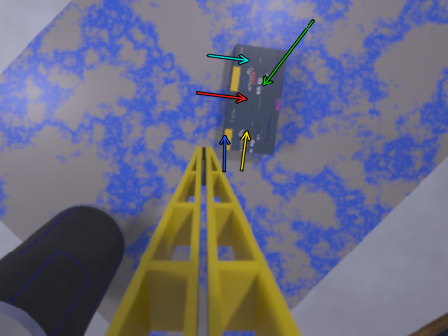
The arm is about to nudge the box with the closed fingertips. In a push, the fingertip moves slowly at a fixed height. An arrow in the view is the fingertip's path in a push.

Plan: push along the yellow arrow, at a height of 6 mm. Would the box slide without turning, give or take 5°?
Yes
